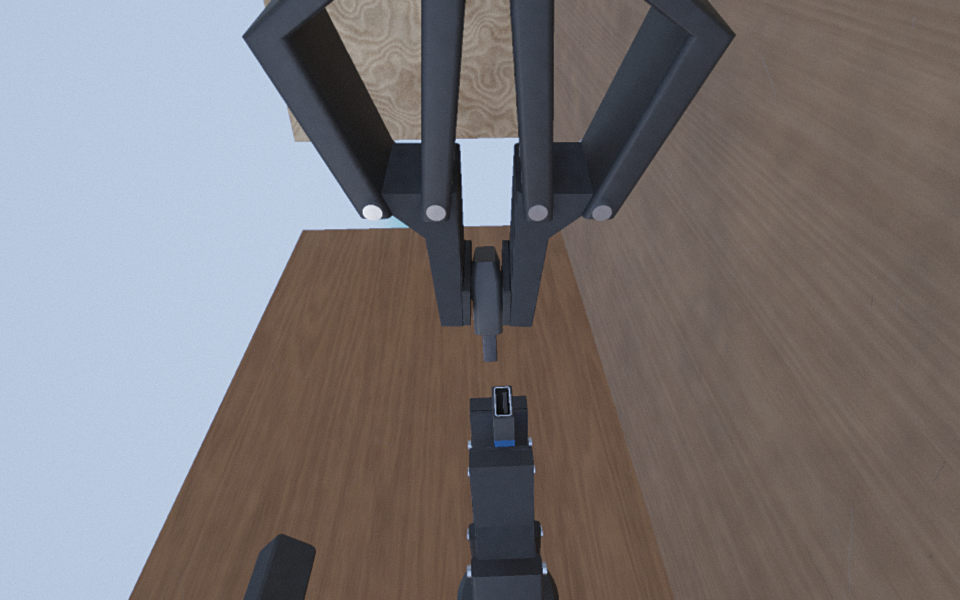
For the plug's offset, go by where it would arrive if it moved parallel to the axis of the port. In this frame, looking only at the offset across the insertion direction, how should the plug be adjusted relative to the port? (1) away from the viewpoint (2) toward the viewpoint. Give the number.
2
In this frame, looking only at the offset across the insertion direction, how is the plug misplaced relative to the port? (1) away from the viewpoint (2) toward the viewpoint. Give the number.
1
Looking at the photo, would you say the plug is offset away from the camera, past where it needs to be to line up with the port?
Yes
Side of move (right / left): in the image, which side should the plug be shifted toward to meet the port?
Right
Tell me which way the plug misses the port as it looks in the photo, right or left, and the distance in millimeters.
Left, 3.3 millimeters
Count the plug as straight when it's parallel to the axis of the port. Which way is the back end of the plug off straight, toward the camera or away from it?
Away from the camera, by 5.9°.
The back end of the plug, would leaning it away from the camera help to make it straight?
No
